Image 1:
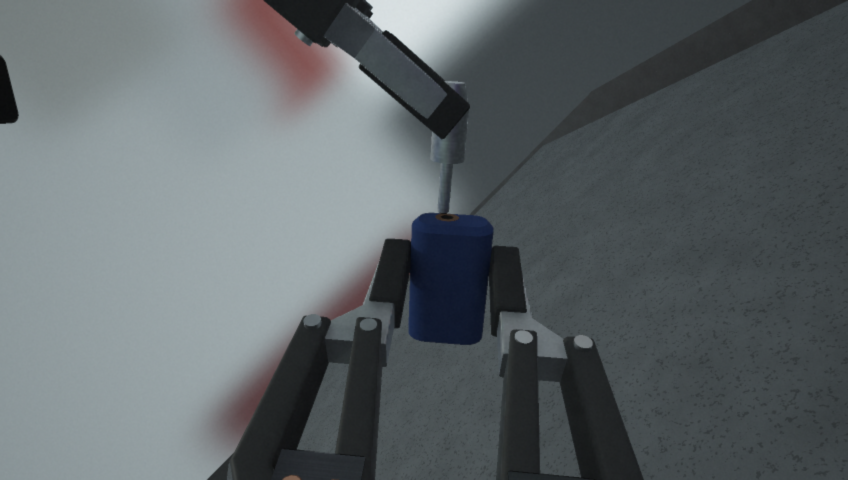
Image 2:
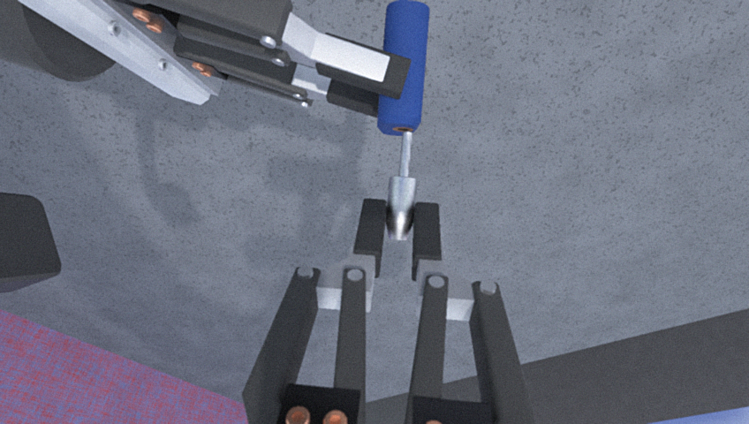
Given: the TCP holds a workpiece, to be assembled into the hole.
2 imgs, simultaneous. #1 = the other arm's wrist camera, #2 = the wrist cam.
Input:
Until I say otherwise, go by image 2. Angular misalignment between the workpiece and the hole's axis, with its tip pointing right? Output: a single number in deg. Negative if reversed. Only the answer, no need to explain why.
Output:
0.9
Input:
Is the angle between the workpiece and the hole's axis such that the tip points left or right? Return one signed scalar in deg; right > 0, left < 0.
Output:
0.9
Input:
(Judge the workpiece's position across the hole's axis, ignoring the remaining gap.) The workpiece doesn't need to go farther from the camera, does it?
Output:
Yes, it does.
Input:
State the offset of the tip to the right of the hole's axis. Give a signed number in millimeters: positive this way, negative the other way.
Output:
1.9
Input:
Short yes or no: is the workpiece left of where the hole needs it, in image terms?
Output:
No
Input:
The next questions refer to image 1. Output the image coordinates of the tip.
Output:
(443, 212)
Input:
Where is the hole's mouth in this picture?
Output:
(447, 217)
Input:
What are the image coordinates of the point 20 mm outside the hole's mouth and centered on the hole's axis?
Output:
(450, 157)
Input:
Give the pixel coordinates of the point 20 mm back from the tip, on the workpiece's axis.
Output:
(447, 153)
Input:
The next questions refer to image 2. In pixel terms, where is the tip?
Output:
(407, 131)
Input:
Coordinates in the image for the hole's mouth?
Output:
(403, 129)
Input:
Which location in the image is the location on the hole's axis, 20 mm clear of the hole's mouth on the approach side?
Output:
(399, 181)
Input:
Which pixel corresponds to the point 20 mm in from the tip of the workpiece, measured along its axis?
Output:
(402, 183)
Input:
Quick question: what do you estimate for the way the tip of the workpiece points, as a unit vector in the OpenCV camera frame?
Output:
[0.09, -1.00, -0.04]
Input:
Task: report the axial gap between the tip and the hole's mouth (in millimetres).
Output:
0.9
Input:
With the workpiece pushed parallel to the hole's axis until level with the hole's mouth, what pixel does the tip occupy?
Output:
(407, 129)
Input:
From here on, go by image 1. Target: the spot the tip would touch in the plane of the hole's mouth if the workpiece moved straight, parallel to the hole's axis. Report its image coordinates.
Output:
(442, 215)
